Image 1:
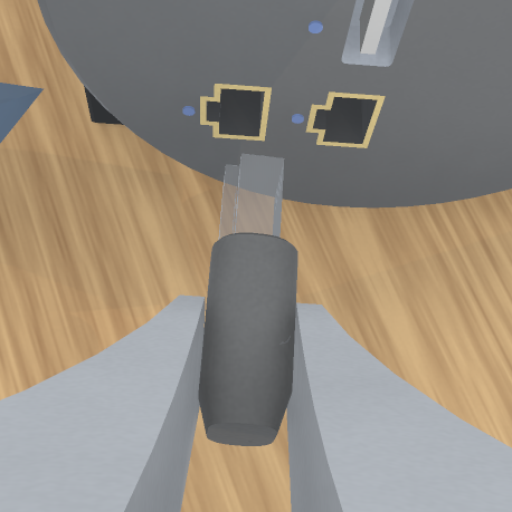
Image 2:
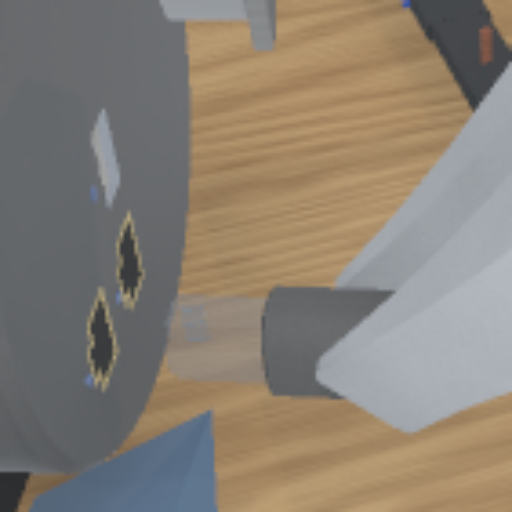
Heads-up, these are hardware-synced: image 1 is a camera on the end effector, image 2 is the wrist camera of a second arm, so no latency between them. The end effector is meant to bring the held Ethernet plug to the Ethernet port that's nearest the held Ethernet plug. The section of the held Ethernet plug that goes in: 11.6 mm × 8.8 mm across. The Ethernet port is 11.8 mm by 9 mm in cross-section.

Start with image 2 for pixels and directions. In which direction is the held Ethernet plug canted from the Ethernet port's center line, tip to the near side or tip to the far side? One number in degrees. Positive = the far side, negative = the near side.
2

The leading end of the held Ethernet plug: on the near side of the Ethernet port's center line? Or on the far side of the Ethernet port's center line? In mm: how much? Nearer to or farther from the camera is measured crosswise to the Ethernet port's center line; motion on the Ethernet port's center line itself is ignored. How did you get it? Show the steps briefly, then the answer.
Image 2: tip at (175, 336), Ethernet port at (102, 339)
Image 1: tip at (258, 176), Ethernet port at (240, 113)
Let g be the gap along the axis, d the offset away from image 2's camera, and s the offset downward in image 2
s ≈ -0.8 mm
In image 2 it looks 10.8 mm out along the axis: 0.95 g + 0.3 d = 10.8
In image 1 it looks 3.4 mm across the axis (right is positive): 0.69 d - 0.72 s = 3.4
Solving: g = 10.1 mm, d = 4.1 mm
Answer: far side, 4.1 mm

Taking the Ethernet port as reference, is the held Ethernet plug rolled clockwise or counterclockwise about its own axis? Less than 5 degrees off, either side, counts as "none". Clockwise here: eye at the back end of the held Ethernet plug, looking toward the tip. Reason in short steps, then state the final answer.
Across its tip, its midline runs from (169, 308) to (181, 364)
Matched to the Ethernet port, that would run from (168, 309) to (181, 363)
So it's rolled about 2° clockwise
Answer: none
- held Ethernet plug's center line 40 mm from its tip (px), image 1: (242, 415)
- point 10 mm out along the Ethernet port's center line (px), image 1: (238, 166)
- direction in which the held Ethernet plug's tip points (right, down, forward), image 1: [0.06, -0.92, 0.38]
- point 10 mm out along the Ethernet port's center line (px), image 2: (167, 342)
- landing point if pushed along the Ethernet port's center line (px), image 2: (111, 334)
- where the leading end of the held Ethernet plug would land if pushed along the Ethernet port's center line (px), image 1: (260, 123)

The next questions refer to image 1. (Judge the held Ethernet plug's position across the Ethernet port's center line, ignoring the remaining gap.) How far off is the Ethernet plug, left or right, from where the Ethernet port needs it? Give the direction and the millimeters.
3.4 mm right

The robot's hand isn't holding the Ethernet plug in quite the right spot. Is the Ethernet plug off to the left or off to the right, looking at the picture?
It's off to the right.

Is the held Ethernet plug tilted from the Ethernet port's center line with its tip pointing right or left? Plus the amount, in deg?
right, 1 degree
